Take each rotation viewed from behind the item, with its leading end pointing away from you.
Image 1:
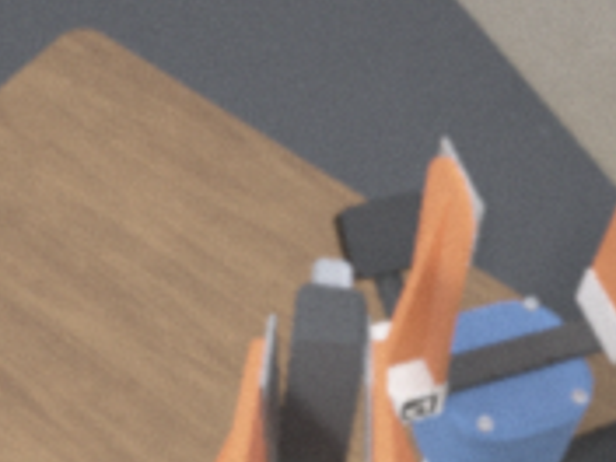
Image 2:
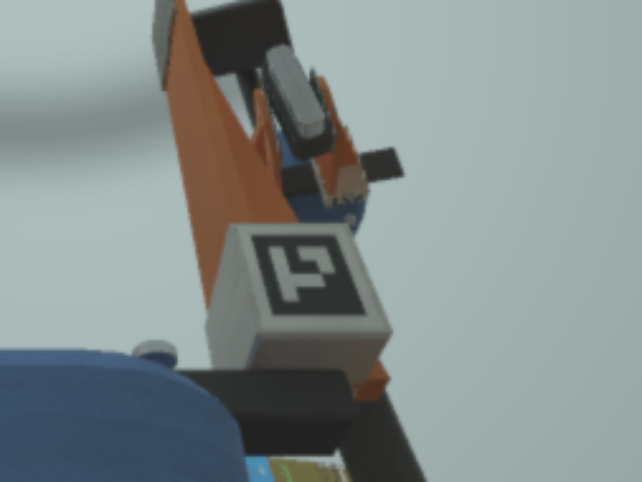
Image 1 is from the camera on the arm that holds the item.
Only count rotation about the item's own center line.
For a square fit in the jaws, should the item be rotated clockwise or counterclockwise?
Counterclockwise

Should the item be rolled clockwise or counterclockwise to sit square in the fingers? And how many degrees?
8 deg counterclockwise

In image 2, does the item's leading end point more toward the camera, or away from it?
Toward
